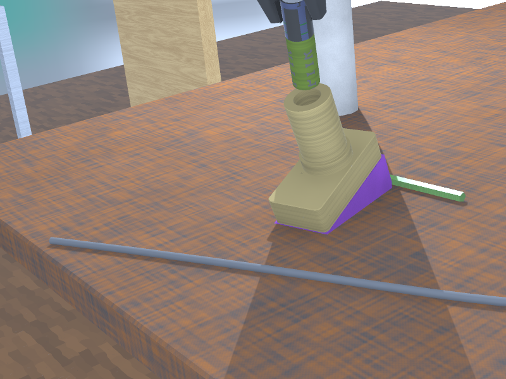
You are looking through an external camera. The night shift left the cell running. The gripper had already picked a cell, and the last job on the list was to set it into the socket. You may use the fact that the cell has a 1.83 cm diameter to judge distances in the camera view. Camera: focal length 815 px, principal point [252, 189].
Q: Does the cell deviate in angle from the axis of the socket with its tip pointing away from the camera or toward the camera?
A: Away
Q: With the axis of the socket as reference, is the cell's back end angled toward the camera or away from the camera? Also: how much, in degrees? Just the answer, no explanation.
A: Toward, 6 deg
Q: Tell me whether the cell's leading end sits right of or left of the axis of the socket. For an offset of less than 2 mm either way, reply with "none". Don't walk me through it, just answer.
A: Right
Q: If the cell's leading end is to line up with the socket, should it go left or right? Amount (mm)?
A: Left, 3 mm
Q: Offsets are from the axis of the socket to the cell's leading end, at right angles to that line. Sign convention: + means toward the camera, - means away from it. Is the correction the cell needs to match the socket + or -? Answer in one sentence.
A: The correction is +.
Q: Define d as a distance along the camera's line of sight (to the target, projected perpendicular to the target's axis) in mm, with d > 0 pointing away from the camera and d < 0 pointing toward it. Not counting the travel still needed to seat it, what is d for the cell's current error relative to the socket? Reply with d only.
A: 2
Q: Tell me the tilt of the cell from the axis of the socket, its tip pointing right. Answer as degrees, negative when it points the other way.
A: -8
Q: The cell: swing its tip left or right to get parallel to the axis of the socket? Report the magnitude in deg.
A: Right, 8 deg
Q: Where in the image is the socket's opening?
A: [307, 97]
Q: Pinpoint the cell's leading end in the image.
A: [306, 82]
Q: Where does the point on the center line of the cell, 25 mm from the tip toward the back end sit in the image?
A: [302, 50]
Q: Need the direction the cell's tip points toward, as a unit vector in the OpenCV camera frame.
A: [0.16, 0.72, 0.67]
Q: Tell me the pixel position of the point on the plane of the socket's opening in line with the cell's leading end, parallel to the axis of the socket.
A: [310, 94]
